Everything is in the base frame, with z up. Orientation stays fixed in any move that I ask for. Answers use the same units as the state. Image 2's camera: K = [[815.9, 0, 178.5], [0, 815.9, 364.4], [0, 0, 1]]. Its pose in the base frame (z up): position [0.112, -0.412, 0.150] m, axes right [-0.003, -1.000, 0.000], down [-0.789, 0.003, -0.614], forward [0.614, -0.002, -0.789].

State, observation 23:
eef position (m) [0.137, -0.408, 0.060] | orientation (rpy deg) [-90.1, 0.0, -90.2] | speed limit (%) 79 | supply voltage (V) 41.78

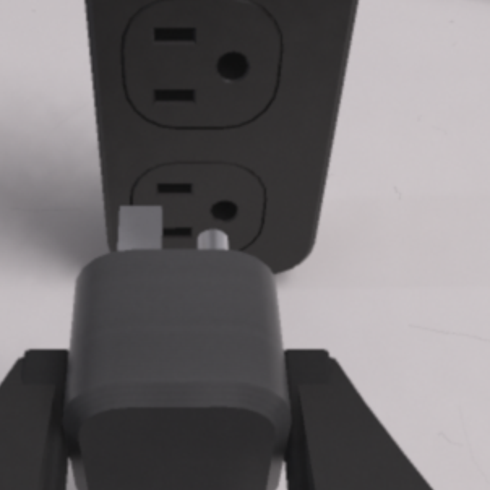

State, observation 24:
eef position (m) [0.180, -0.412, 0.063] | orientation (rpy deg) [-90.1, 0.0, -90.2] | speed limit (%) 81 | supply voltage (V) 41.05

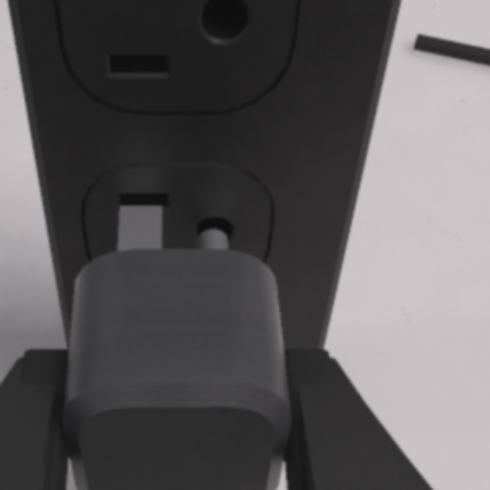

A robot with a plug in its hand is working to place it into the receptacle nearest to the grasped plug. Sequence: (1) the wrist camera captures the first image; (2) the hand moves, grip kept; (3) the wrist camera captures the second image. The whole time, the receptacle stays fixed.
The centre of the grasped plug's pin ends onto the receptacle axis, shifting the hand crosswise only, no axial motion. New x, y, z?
[0.180, -0.412, 0.063]
